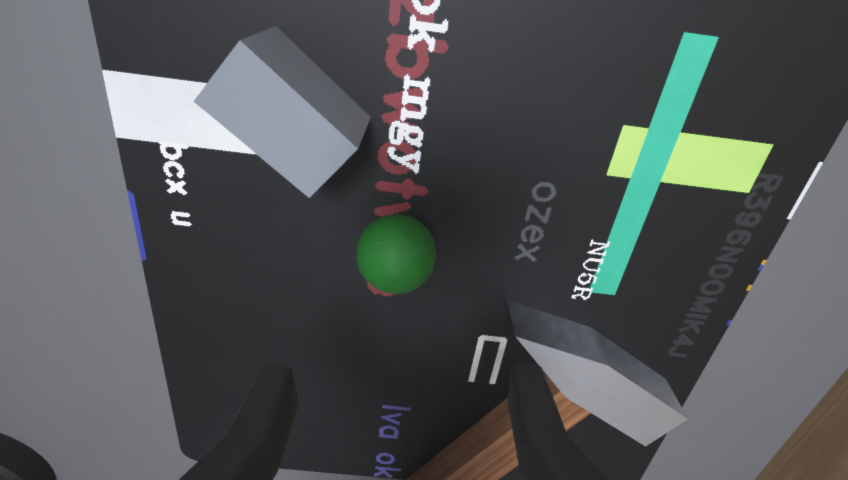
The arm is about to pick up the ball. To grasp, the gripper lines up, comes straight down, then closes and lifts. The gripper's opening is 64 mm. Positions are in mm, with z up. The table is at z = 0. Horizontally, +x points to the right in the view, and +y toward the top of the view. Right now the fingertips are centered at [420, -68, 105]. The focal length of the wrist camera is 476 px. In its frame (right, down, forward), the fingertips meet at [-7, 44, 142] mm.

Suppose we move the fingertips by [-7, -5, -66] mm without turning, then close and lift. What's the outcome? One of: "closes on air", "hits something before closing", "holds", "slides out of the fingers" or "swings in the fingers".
closes on air
